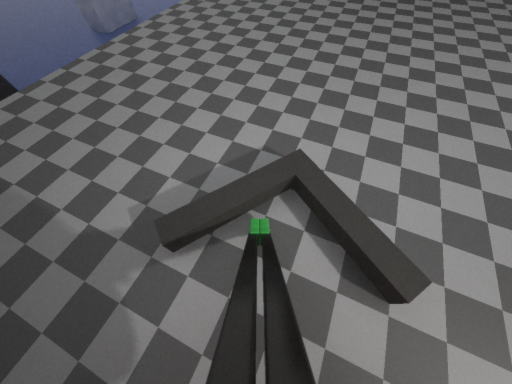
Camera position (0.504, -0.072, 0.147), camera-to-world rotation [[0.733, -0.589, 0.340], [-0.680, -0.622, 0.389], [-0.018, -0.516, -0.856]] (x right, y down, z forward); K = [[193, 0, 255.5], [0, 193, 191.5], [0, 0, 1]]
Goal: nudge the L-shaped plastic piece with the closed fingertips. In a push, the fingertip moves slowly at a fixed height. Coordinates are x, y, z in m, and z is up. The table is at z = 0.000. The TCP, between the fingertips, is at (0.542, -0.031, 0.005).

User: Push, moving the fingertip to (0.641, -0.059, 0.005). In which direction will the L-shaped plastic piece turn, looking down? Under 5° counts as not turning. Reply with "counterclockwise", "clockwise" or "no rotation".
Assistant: no rotation
